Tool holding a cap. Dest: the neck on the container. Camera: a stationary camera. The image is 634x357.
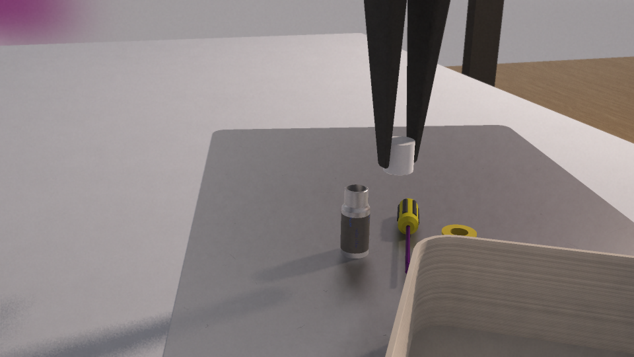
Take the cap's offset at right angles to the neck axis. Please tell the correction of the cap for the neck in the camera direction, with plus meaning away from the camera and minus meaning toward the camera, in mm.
+7.6 mm
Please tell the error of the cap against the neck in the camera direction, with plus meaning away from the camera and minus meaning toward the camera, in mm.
-7.6 mm
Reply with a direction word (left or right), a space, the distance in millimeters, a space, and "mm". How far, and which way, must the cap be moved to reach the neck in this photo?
left 27.8 mm
